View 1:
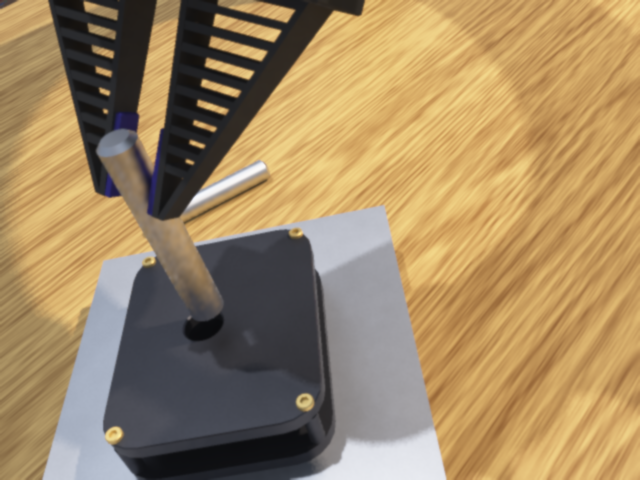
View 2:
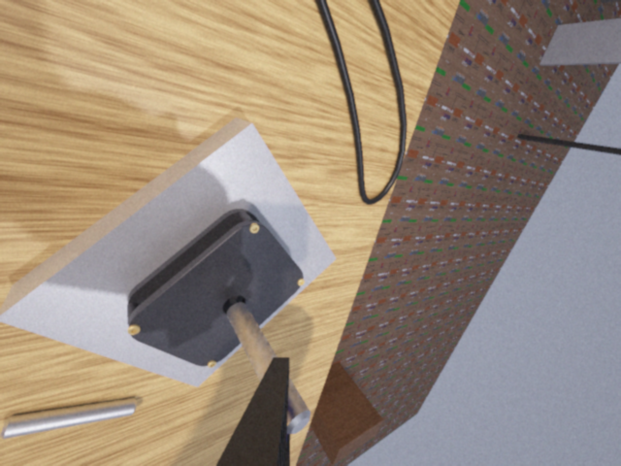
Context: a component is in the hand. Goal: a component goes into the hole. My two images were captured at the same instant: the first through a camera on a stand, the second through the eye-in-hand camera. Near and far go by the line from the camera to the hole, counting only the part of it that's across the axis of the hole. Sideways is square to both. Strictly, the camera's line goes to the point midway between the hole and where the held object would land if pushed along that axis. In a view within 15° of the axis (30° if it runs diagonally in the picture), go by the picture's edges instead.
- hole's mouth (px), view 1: [203, 324]
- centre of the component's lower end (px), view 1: [208, 310]
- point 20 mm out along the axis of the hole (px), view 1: [184, 284]
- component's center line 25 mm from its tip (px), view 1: [180, 258]
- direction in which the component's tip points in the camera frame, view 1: [0.24, 0.72, 0.65]
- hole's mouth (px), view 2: [234, 305]
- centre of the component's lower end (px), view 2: [235, 308]
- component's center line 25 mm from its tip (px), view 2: [253, 340]
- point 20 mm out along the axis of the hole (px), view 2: [246, 328]
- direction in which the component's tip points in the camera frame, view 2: [-0.56, -0.46, 0.69]
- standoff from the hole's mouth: 7.2 mm
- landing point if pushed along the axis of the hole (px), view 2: [231, 301]
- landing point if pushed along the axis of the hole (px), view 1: [215, 324]

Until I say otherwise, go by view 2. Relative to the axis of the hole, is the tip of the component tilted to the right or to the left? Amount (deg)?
1 degree left

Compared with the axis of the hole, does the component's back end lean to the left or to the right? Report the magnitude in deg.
1 degree right

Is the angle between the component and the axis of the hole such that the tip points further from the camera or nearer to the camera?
nearer

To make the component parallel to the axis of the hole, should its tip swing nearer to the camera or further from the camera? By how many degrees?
2 degrees further

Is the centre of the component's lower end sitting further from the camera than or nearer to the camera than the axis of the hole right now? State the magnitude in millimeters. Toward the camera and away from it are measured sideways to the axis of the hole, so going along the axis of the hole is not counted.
4.5 mm nearer

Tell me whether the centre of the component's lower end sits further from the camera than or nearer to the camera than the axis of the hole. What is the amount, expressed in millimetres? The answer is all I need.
4.5 mm nearer
